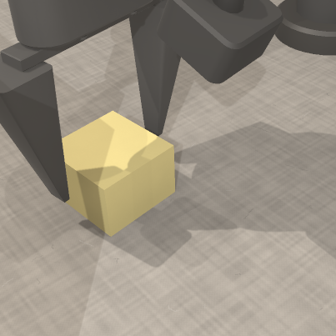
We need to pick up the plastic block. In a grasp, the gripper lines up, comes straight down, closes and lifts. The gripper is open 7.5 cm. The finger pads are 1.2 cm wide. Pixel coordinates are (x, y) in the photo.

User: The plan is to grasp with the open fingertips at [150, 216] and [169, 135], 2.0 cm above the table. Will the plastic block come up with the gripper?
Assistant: No
